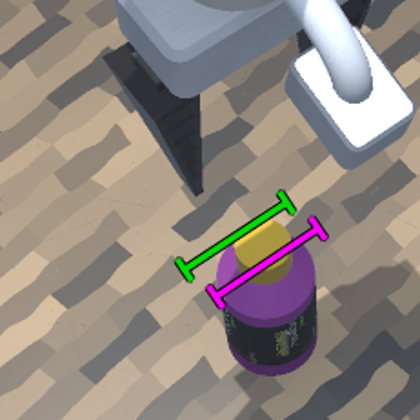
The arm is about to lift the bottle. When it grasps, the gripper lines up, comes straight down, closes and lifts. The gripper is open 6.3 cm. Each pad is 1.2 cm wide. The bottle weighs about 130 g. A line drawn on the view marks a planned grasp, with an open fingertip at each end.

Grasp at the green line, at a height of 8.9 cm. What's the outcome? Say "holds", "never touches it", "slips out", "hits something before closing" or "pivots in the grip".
slips out
